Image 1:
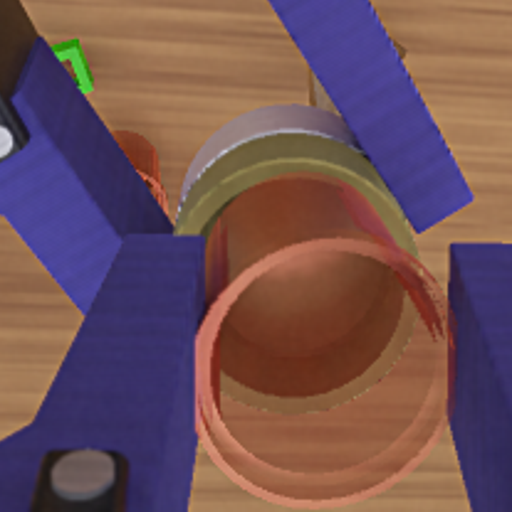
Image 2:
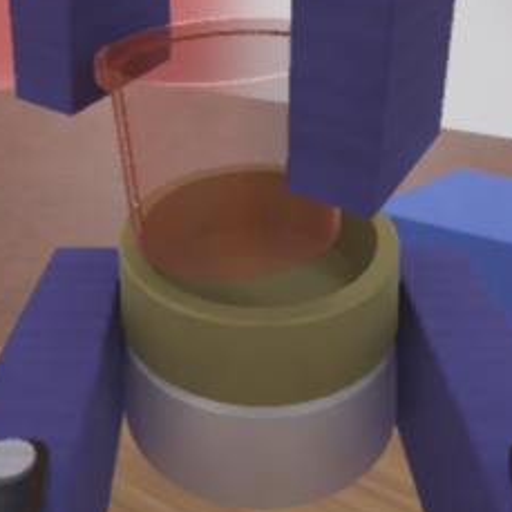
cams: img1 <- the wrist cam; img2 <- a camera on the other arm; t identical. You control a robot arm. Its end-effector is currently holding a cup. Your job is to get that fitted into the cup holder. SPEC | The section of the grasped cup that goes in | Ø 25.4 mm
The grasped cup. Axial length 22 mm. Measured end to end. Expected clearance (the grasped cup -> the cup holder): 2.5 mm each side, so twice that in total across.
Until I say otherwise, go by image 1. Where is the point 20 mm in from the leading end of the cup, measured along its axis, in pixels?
(324, 360)
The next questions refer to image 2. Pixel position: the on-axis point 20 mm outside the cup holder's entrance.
(256, 81)
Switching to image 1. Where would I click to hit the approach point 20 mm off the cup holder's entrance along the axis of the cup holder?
(301, 378)
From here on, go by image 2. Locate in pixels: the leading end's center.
(236, 226)
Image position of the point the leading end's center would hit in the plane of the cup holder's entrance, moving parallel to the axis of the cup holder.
(236, 248)
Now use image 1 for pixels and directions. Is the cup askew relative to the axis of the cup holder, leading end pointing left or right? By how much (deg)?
Left, 5.9 degrees
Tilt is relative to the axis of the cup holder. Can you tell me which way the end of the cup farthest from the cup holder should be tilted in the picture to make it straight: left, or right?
Left
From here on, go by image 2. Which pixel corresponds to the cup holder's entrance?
(257, 230)
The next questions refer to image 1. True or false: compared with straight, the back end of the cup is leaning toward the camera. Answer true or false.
false
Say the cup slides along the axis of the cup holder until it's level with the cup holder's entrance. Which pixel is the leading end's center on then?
(296, 252)
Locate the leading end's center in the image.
(297, 263)
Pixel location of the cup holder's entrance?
(294, 287)
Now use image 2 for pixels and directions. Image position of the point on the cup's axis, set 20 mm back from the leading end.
(223, 65)
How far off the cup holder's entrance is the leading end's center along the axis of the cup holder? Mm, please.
3.0 mm
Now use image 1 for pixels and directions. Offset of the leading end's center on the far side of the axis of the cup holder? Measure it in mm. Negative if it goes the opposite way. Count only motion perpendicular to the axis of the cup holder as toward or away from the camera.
-4.8
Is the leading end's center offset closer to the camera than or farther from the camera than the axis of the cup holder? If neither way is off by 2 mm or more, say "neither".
Closer
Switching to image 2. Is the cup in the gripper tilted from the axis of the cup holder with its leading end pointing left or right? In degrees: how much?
Right, 3.8 degrees
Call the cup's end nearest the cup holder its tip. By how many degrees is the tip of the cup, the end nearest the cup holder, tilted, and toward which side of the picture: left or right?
3.8° to the right
